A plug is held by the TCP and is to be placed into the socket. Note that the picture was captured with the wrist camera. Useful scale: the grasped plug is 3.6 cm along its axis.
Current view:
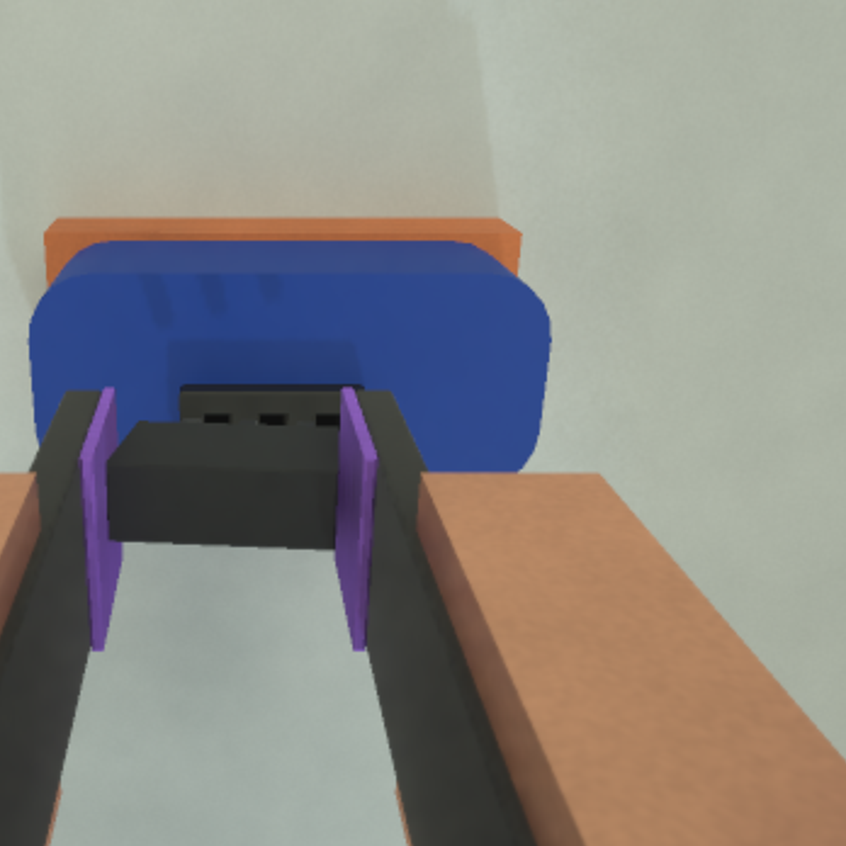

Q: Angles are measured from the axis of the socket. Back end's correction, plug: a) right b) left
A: a

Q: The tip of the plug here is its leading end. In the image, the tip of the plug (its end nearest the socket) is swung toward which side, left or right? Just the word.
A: right

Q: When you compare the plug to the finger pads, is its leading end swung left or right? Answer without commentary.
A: right

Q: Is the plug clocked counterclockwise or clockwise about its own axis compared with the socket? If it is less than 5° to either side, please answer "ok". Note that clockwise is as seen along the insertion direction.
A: ok

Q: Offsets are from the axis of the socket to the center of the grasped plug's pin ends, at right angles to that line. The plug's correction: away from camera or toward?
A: Away from the camera.

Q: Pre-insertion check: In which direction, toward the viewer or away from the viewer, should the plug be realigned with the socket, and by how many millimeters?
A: Away from the viewer, 2 mm

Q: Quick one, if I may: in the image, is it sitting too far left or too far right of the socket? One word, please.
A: left

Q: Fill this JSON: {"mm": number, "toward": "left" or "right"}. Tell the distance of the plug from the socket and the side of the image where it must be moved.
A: {"mm": 3, "toward": "right"}

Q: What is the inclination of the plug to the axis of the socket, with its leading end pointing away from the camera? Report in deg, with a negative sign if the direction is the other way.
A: 7
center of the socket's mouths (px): (272, 427)
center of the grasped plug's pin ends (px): (248, 427)
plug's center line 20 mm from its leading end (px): (234, 467)
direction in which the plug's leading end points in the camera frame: [0.11, -0.29, 0.95]
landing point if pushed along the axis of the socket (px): (248, 419)
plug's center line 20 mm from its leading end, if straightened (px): (251, 484)
